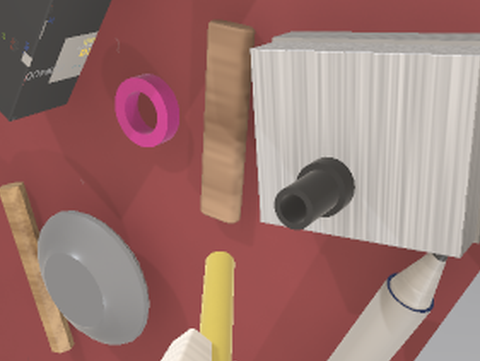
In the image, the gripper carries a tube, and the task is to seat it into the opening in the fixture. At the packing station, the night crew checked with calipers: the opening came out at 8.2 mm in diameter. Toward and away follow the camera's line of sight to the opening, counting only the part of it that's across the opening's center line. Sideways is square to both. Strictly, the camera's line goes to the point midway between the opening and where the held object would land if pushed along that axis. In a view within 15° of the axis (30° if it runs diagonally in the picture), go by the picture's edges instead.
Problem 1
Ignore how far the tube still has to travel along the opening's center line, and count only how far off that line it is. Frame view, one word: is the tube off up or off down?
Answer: down

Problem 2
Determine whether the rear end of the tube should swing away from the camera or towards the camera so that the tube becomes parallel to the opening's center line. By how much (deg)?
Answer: 21 degrees away

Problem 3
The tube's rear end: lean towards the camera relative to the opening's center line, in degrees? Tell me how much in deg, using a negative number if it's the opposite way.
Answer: 21

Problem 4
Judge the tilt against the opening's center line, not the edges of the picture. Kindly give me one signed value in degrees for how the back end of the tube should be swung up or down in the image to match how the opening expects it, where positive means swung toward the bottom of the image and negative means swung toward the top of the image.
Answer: -27°

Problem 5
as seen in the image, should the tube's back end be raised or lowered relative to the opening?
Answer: it should be raised.

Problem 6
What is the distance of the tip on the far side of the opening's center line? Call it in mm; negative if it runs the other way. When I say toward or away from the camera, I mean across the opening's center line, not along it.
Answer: 12

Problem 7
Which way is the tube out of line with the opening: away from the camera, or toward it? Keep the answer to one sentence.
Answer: It is out of line away from the camera.

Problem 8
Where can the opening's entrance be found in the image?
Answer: x=293, y=209

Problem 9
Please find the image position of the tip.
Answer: x=220, y=263

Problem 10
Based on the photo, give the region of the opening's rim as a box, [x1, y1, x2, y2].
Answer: [280, 194, 306, 223]

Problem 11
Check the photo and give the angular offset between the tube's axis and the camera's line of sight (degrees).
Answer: 35

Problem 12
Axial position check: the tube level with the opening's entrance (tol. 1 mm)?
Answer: No

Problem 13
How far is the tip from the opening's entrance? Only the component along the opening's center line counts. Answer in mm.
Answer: 22 mm

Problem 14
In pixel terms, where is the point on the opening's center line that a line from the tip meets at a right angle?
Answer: x=248, y=239

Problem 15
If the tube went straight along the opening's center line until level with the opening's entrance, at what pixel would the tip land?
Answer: x=265, y=232

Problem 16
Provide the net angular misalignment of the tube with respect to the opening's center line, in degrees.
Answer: 33
